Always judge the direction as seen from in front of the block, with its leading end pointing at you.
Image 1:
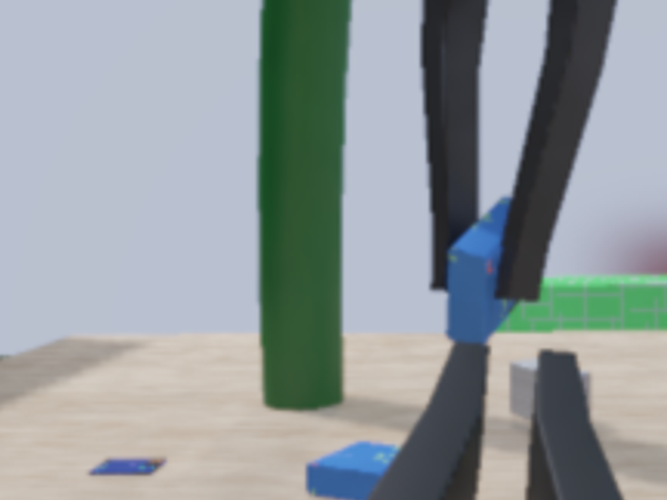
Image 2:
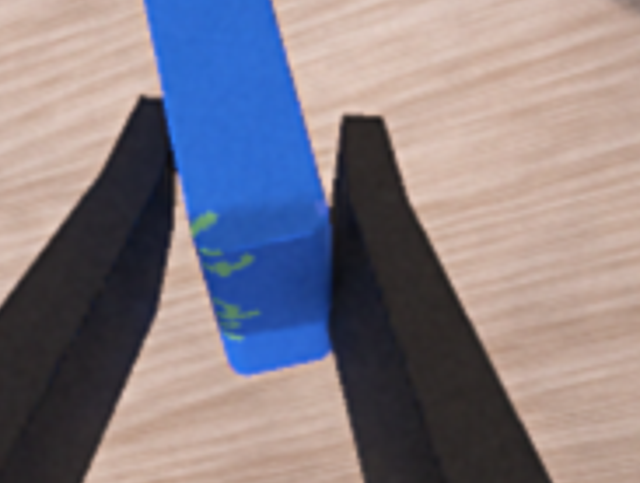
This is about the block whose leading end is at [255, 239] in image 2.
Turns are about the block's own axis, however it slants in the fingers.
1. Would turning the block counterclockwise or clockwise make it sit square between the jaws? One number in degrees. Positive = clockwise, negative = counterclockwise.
-17
